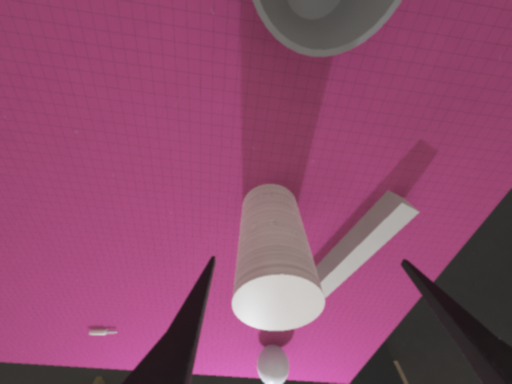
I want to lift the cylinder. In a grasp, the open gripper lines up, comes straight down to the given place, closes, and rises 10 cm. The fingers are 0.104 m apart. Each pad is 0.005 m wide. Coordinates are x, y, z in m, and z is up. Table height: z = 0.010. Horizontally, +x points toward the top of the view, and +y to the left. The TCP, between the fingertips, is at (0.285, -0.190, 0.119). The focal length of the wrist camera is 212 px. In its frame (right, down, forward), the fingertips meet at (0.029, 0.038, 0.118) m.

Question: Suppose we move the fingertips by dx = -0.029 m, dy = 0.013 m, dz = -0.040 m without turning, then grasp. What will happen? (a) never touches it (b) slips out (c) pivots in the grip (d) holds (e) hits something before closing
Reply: d

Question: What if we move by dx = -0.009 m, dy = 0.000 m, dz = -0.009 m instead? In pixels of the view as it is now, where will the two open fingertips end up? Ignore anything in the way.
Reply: (219, 256) and (387, 259)

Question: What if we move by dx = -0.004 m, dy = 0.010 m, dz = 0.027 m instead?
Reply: (183, 310) and (410, 314)

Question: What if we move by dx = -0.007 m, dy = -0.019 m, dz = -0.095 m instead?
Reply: (252, 187) and (360, 189)

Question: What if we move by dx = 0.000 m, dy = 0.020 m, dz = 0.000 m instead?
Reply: (179, 258) and (365, 261)
